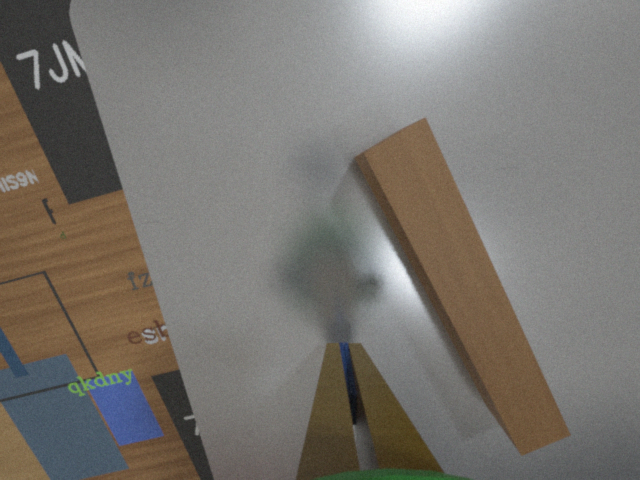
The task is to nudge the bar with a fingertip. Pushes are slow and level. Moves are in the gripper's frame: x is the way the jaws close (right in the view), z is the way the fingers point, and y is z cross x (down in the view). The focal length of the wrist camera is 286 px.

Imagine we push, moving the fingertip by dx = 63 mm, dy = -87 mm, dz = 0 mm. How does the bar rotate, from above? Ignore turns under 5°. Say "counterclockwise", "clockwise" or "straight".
clockwise

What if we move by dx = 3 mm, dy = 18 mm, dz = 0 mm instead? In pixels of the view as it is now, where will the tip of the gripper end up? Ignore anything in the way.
(349, 387)

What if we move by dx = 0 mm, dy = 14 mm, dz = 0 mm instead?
(343, 381)
